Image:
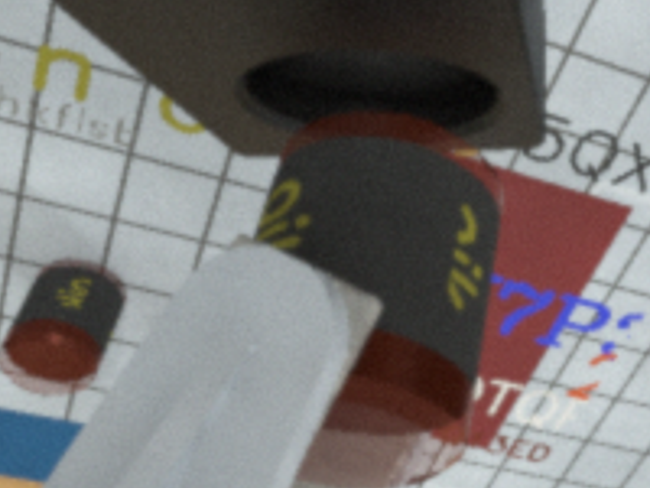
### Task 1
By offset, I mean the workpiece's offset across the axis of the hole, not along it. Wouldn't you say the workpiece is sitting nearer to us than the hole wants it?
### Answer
No
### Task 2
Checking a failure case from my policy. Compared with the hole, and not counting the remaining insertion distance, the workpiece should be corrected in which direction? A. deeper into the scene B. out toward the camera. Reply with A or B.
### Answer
B
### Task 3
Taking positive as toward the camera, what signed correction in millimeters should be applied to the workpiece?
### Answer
+2.6 mm
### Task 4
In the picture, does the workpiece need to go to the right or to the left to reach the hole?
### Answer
It needs to go to the left.
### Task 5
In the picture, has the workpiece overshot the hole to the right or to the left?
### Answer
It has overshot to the right.
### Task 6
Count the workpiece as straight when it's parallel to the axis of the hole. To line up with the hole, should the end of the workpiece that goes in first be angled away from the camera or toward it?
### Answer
toward
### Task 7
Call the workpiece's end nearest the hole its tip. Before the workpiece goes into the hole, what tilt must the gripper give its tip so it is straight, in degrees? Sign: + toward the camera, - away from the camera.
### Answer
+20°
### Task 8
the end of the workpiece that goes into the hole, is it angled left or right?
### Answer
right
